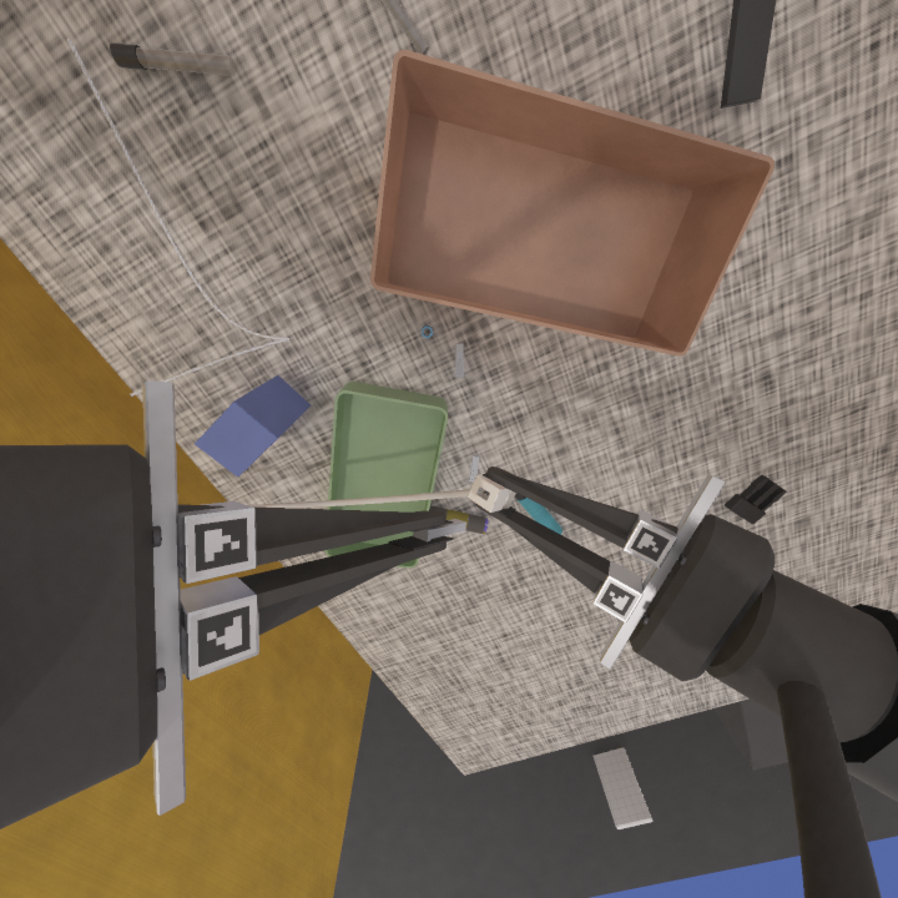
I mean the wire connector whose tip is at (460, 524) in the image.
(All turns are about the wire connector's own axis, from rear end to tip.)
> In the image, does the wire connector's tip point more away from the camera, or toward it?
Away
